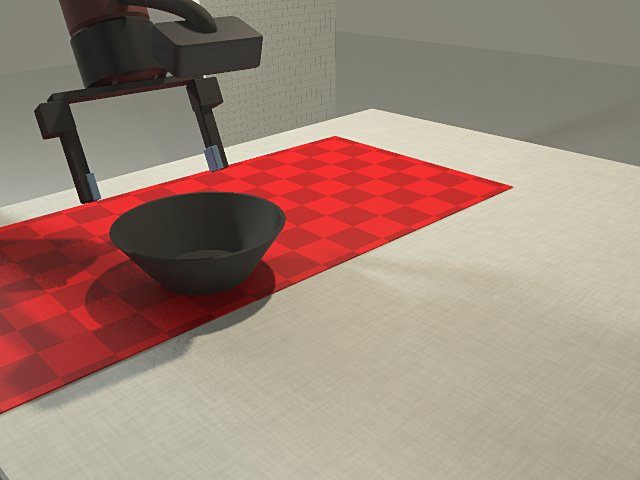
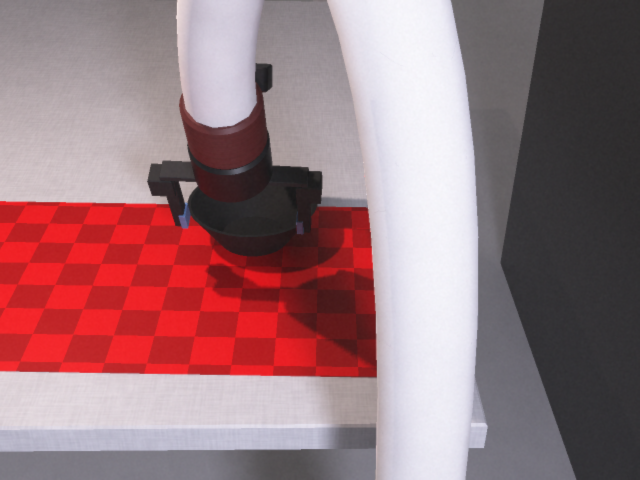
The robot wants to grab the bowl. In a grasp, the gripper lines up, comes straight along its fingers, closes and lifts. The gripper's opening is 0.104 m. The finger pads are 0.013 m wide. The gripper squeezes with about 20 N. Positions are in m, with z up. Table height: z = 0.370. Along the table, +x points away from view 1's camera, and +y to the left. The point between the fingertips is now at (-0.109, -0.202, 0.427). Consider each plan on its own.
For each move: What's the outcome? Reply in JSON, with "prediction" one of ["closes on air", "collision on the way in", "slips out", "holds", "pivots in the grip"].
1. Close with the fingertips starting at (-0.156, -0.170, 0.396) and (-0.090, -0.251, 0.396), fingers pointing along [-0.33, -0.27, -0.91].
{"prediction": "slips out"}
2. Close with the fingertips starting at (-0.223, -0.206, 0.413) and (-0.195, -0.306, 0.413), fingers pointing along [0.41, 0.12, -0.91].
{"prediction": "slips out"}
